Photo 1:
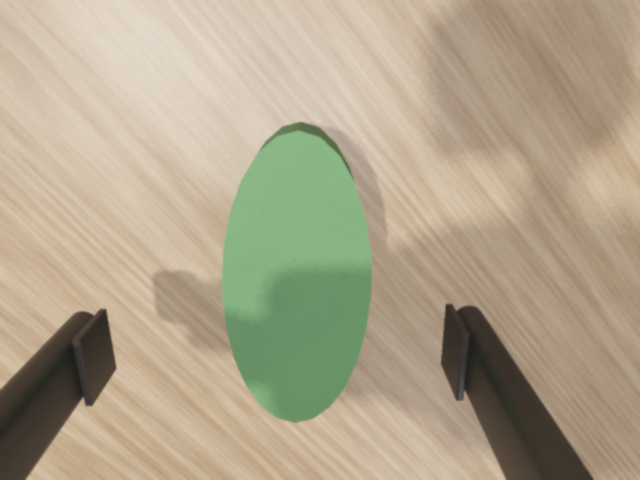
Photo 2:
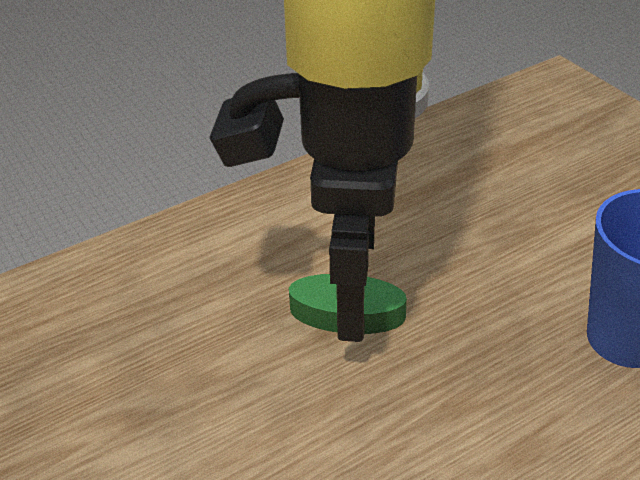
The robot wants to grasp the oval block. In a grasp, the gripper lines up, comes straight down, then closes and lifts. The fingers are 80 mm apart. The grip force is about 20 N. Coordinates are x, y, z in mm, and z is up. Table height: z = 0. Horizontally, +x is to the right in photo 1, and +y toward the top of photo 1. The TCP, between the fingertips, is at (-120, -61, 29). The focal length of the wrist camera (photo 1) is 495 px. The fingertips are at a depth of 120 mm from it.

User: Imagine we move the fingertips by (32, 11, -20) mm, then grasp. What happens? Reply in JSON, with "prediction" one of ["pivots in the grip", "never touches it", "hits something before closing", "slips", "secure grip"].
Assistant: {"prediction": "hits something before closing"}

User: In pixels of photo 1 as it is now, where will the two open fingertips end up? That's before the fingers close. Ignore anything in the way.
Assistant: (251, 265) and (542, 261)
